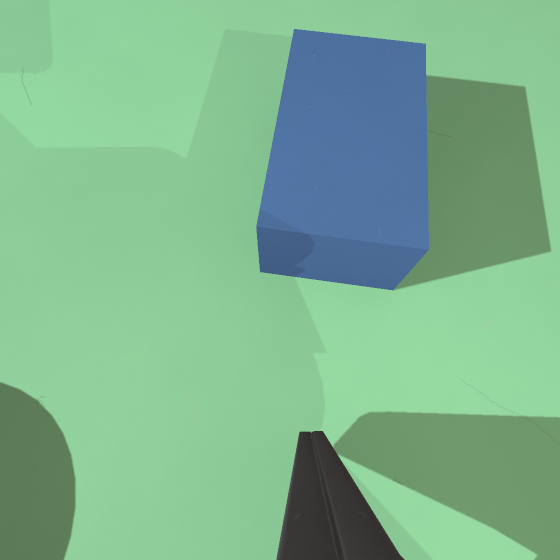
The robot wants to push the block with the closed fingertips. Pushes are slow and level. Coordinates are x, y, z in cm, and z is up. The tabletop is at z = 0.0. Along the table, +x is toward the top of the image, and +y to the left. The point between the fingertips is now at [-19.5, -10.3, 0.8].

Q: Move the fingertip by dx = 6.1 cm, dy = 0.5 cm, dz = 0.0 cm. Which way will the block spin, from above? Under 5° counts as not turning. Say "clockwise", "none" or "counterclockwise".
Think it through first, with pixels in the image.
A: The push goes from [310, 444] to [289, 241].
In the image, it goes mostly up.
The center of mass is at [342, 157]. Projected to the push's height, it's at [339, 172].
The push's line passes left of the center of mass.
Pushing up, left of the center of mass, turns it clockwise.
Answer: clockwise
